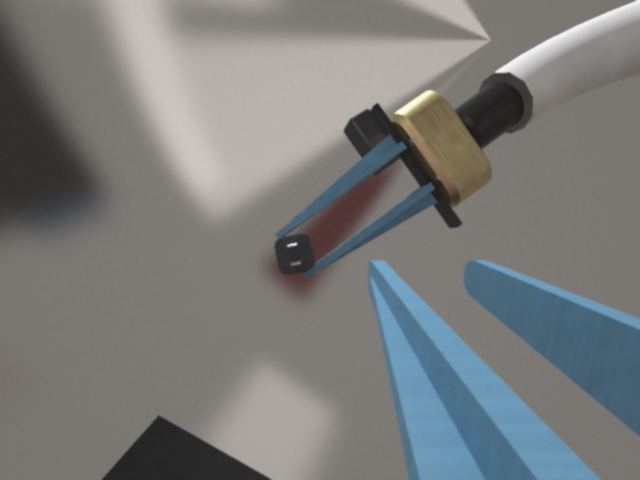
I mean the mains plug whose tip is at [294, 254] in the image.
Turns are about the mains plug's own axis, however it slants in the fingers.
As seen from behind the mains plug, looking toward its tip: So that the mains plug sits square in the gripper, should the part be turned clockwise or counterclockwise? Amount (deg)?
clockwise, 24.1°
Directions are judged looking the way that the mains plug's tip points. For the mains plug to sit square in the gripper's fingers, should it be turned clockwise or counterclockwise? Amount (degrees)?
clockwise, 24.1°
